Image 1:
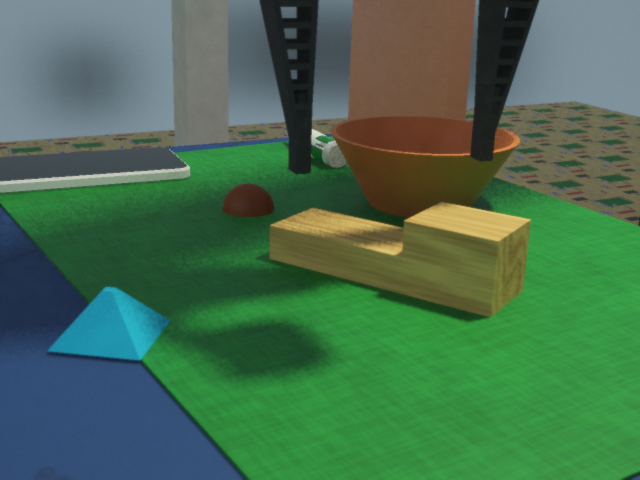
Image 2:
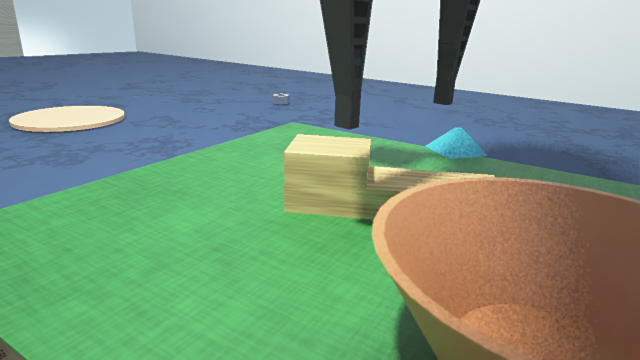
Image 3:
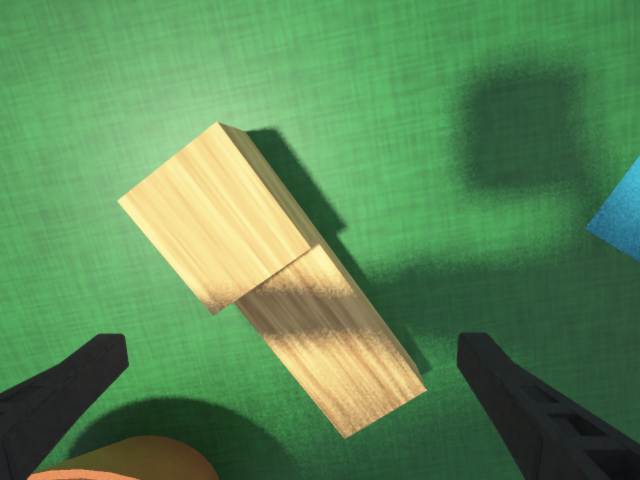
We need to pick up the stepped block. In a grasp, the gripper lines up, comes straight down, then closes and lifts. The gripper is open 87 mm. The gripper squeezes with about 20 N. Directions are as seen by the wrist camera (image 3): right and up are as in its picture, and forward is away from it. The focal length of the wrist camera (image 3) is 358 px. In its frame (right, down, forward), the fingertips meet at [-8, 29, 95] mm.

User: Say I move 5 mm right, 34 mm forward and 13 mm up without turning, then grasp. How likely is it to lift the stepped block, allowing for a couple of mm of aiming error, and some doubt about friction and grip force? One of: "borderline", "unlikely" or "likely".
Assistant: unlikely

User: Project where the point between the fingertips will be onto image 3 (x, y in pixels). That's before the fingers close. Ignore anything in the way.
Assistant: [313, 285]
